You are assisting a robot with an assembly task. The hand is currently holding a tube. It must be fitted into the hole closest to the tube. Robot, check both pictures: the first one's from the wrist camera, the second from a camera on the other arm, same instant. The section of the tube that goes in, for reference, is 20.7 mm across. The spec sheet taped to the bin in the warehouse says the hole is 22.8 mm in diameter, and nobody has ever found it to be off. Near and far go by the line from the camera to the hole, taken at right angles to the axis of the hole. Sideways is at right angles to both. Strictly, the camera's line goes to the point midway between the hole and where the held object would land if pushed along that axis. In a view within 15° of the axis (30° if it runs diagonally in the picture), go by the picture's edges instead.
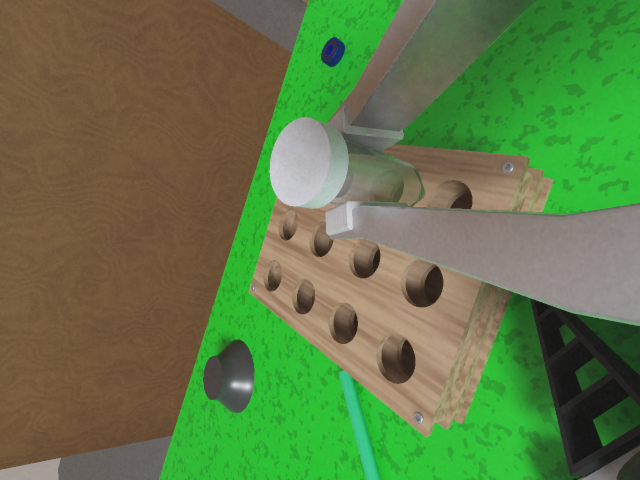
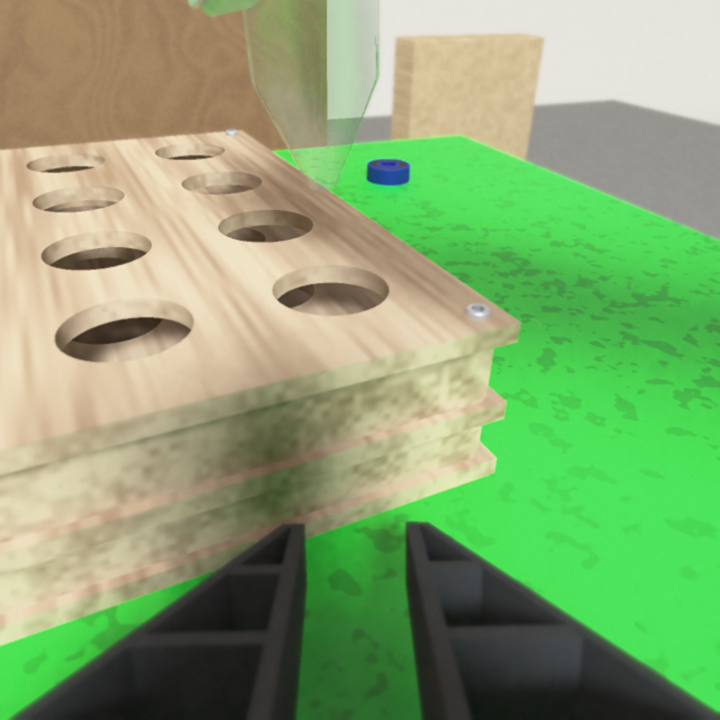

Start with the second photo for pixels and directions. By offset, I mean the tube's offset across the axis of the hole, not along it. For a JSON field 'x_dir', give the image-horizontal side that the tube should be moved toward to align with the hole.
right
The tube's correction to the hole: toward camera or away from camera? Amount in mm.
Toward camera, 2.1 mm.
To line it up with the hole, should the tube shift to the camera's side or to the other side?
the camera's side
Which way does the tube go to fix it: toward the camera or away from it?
Toward the camera, 2.1 mm.
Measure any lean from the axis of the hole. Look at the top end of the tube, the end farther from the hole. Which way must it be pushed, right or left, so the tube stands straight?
Right
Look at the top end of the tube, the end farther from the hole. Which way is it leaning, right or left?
Left
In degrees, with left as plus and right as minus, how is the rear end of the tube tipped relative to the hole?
+3°
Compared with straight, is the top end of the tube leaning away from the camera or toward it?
Toward
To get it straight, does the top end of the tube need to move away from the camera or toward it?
Away
